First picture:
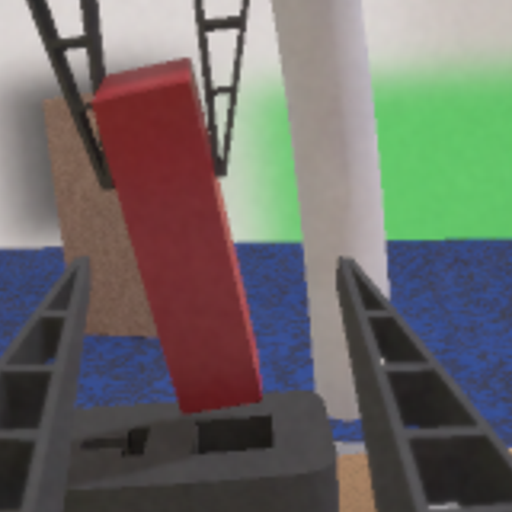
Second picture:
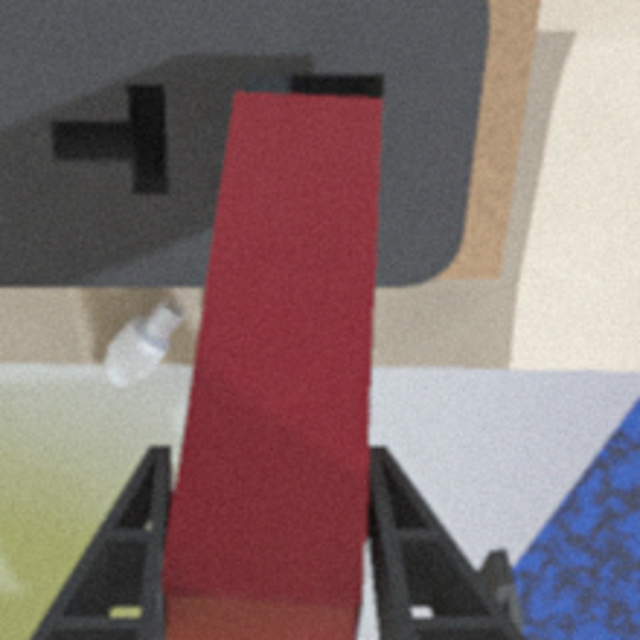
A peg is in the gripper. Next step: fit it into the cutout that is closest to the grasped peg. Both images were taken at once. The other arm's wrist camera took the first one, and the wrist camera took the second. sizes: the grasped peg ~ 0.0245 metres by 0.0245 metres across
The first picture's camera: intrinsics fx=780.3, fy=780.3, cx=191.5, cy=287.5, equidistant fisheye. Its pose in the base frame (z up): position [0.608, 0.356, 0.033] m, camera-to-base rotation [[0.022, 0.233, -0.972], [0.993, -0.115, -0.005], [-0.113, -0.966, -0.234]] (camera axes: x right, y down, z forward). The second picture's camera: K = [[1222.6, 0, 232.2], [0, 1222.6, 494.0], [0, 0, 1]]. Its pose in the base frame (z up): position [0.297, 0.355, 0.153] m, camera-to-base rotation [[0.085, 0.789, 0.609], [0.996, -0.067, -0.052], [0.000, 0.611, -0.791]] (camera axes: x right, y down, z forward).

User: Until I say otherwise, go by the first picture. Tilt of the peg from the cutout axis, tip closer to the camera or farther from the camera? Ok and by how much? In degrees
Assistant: Farther, 16°
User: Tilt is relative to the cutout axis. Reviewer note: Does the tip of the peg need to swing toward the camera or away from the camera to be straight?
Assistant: The tip needs to swing 16° toward the camera.
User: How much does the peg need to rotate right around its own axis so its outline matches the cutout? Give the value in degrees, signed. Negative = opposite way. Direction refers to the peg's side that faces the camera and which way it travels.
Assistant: 0
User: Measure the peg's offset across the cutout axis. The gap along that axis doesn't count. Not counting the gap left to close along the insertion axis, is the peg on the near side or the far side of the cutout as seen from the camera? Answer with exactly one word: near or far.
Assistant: far
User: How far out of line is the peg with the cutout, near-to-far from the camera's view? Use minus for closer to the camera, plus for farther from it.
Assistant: +4.0 mm
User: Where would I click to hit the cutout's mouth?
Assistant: (232, 434)
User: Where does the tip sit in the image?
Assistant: (221, 385)
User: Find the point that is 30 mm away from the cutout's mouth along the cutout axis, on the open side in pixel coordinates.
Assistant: (223, 343)
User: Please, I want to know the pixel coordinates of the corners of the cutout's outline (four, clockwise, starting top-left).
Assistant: (195, 421), (271, 414), (274, 447), (190, 454)
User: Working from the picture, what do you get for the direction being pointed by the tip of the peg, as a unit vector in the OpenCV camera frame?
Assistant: [0.22, 0.85, 0.48]
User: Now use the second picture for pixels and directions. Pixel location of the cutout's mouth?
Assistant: (312, 141)
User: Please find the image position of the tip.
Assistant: (306, 152)
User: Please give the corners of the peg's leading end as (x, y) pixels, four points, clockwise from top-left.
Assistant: (240, 93), (376, 99), (366, 207), (241, 200)
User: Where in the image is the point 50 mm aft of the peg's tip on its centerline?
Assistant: (286, 363)
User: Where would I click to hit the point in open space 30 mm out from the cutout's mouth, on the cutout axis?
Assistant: (321, 209)
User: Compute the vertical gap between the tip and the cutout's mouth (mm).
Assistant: 15.0 mm
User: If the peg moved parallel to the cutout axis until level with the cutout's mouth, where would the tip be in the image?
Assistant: (302, 120)
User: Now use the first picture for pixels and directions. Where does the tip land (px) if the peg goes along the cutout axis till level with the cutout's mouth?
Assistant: (226, 429)
